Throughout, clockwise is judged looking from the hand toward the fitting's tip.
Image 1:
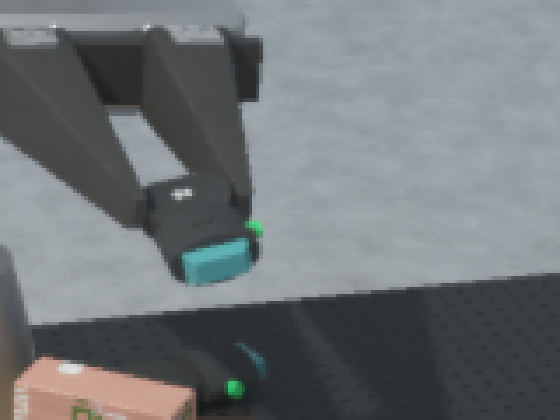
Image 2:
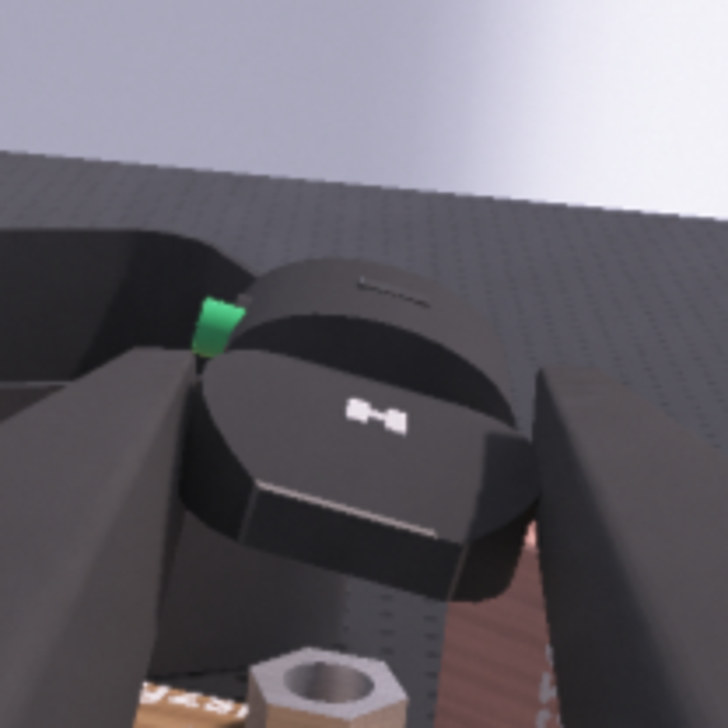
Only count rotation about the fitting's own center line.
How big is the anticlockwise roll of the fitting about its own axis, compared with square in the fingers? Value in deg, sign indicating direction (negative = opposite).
-13.9

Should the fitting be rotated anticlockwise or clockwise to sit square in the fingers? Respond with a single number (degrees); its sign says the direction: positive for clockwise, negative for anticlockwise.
-13.9
